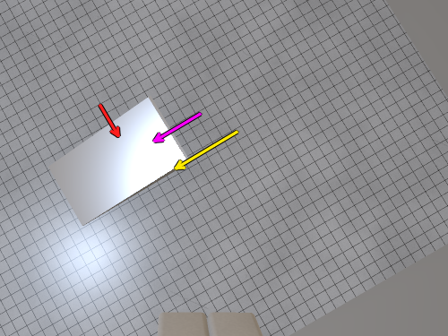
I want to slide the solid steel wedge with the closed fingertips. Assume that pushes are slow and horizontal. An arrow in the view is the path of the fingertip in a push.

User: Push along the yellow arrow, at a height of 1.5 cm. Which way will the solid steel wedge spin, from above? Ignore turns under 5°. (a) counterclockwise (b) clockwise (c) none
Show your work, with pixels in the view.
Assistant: The push goes from [236, 131] to [176, 168].
In the view, it goes mostly left.
The center of mass is at [130, 155].
The push's line passes below the center of mass.
Pushing left, below the center of mass, turns it clockwise.
Answer: b
